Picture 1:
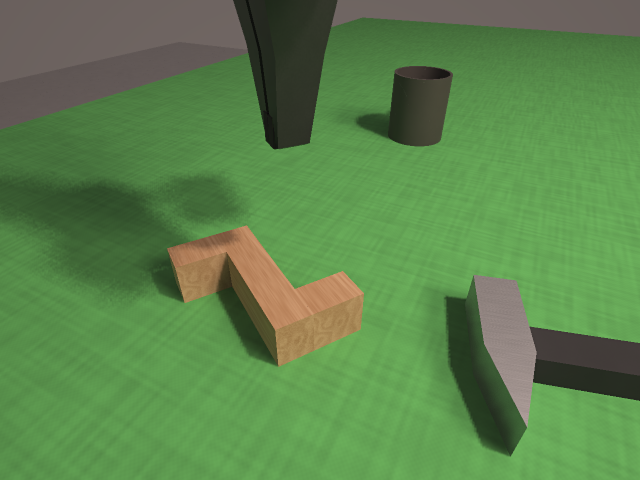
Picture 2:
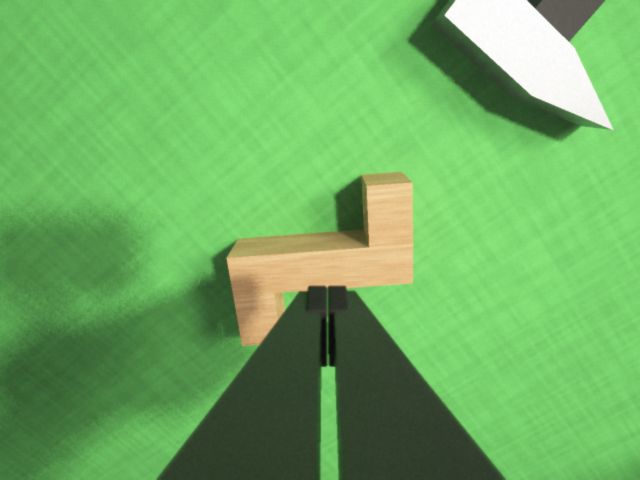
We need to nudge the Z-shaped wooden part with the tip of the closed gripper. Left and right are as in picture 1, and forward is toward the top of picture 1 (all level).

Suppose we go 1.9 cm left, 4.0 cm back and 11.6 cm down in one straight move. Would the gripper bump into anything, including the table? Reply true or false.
true
